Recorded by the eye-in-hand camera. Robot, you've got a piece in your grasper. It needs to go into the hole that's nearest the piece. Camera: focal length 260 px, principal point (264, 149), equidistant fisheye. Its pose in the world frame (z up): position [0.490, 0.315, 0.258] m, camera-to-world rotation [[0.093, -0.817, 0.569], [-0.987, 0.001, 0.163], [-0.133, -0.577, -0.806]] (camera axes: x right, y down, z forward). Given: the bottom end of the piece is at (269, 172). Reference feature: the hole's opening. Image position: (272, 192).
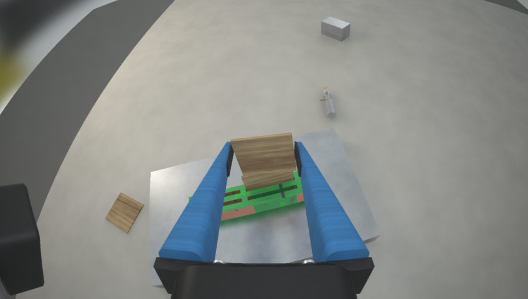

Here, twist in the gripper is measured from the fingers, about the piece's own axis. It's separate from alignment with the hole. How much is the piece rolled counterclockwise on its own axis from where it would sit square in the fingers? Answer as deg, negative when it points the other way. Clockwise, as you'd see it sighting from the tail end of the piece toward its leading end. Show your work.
Across its leading end, its midline runs from (243, 174) to (296, 169)
Square in the fingers, that would run from (243, 175) to (296, 169)
So it's rolled about 1° clockwise
=> -1
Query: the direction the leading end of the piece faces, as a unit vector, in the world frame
[-0.13, -0.05, -0.99]
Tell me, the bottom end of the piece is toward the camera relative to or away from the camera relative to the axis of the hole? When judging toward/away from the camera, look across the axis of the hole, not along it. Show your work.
Leading end at (269, 172), hole at (272, 192)
Gap along the axis ≈ 28.1 mm
Pushed straight in, it lands at (272, 187)
Its miss has a component of 5.1 px away from the camera
Scale that way ≈ 0.94 px/mm
Offset = 5.1 / 0.94 = 5.4 mm
=> Away
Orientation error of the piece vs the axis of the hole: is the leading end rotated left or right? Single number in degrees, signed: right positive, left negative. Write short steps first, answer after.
Leading end at (269, 172)
30 mm back along its center line: (263, 148)
If it were straight, that would be at (264, 152)
The difference has a component of 0.6 px left
At about 1.31 px/mm, that's 0.6 / 1.31 = 0.5 mm
Its tail end leans asin(0.5 / 30) = 1° that way, so its leading end points right
=> 1
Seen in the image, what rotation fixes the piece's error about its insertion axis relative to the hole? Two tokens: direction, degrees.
anticlockwise 12
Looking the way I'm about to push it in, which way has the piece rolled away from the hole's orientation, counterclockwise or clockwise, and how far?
Clockwise, 12°.
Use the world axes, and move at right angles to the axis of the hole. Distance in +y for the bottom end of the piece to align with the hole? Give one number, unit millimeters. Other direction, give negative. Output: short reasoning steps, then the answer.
Move right ≈ -1.8 mm, along [0.28, -0.96, 0.00]
Move away from the camera ≈ -5.4 mm, along [0.96, 0.28, 0.00]
y: -1.8 × -0.96 + -5.4 × 0.28 = 0.2 mm
=> 0.2
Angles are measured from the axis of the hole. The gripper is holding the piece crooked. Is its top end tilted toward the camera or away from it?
away
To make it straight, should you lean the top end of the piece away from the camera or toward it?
toward
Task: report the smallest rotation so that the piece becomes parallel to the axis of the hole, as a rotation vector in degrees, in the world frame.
[3, -7, 0]
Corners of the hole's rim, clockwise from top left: (247, 196), (296, 184), (297, 188), (247, 200)
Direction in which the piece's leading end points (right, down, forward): [0.17, 0.67, 0.72]
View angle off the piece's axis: 39 deg
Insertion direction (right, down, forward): [0.13, 0.58, 0.81]
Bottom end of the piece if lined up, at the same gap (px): (268, 178)
